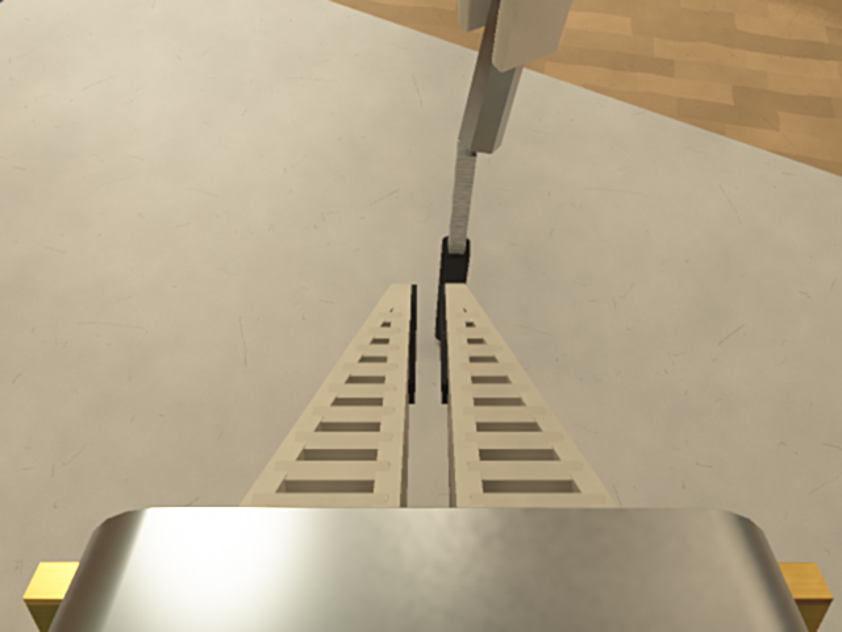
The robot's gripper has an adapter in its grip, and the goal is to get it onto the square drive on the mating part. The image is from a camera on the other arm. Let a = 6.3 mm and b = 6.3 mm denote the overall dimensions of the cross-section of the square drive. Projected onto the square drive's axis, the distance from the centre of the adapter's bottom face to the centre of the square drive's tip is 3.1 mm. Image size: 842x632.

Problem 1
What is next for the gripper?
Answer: Tilt the adapter's top 7° left and 17° closer to the camera, pivoting on its bottom. Shift the adapter 3.6 mm left. Then guide it straight on.
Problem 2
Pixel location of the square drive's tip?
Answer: (466, 148)
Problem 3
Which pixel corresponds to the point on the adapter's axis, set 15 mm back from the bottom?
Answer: (490, 99)
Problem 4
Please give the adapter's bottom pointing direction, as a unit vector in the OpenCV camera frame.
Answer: [-0.19, 0.72, 0.66]
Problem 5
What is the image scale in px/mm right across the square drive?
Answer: 3.1
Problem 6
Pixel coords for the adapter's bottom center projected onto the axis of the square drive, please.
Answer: (467, 142)
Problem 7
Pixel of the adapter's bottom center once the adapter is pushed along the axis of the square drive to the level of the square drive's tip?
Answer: (478, 150)
